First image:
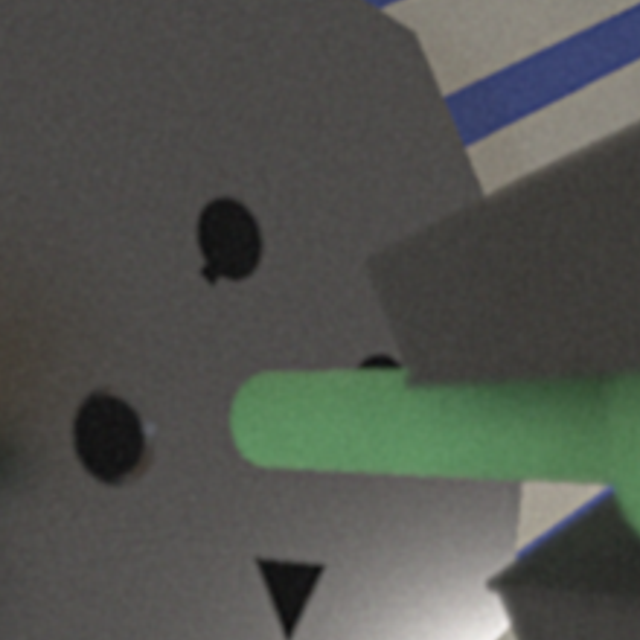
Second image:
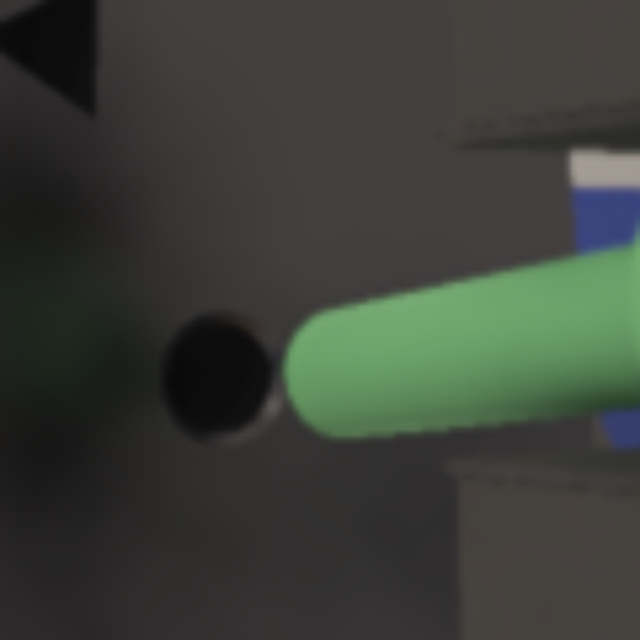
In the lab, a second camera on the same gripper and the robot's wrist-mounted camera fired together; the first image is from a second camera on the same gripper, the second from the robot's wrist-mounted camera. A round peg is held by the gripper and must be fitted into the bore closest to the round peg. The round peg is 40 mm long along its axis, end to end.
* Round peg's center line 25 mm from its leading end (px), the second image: (623, 329)
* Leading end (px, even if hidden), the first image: (264, 419)
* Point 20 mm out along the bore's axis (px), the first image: (281, 409)
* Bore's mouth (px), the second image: (223, 378)
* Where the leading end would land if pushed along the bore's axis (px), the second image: (220, 368)
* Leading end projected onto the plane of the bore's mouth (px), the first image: (119, 442)
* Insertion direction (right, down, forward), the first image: [-0.67, 0.08, 0.73]
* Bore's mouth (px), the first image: (115, 436)
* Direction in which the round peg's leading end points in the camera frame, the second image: [-0.43, 0.09, 0.90]
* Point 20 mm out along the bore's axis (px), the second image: (361, 387)

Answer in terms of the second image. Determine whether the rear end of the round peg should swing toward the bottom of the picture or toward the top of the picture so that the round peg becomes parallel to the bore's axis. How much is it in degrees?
Down, 5°

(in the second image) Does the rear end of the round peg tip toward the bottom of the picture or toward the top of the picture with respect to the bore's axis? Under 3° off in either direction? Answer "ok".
Up

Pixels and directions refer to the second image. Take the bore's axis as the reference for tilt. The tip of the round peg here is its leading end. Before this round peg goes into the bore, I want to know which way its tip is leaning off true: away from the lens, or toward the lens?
Toward the lens

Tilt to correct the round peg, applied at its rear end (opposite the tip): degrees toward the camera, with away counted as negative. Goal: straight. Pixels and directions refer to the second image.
4°
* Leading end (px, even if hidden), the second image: (339, 374)
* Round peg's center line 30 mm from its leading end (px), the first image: (611, 425)
